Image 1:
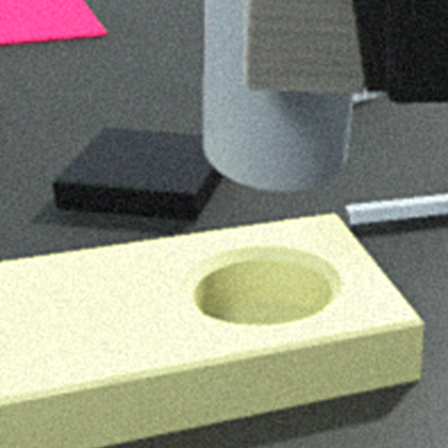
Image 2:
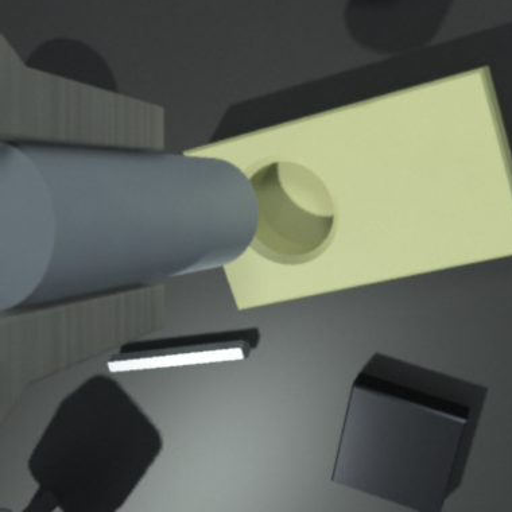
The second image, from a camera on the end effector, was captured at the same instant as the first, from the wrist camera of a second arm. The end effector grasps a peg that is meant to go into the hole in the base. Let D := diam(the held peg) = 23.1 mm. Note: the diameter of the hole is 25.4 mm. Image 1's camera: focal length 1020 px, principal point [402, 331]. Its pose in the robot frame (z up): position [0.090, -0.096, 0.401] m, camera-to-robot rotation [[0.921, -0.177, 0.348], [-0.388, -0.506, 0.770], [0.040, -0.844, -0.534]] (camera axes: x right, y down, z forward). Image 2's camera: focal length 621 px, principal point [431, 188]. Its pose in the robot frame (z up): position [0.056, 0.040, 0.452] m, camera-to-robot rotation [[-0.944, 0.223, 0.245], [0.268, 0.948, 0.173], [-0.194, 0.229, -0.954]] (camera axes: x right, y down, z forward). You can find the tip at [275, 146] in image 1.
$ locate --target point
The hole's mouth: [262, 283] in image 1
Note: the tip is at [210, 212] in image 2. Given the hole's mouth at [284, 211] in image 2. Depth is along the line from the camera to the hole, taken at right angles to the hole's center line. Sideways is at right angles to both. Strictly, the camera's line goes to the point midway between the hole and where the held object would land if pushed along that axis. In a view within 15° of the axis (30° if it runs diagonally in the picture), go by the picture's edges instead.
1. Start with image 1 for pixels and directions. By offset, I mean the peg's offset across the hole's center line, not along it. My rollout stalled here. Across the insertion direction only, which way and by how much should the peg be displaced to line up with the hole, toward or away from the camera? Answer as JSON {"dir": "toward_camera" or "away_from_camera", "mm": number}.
{"dir": "away_from_camera", "mm": 7.7}
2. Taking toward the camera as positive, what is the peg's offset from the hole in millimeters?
7.7 mm
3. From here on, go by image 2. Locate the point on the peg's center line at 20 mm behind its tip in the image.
[142, 216]
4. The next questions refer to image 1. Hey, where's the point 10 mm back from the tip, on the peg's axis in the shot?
[279, 93]
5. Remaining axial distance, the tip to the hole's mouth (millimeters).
29.6 mm
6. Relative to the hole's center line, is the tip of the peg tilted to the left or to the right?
left
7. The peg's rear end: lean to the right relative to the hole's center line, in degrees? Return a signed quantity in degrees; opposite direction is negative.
4
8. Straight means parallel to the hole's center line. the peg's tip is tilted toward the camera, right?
no
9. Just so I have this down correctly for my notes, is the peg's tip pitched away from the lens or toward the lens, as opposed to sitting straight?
Away
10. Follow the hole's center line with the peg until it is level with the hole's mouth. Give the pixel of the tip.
[280, 304]
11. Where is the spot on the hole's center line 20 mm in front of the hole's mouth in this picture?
[258, 182]
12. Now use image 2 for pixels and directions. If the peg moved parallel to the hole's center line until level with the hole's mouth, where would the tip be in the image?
[271, 181]
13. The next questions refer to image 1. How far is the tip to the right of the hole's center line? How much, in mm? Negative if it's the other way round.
3.0
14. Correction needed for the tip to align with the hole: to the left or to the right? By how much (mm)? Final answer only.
3.0 mm left
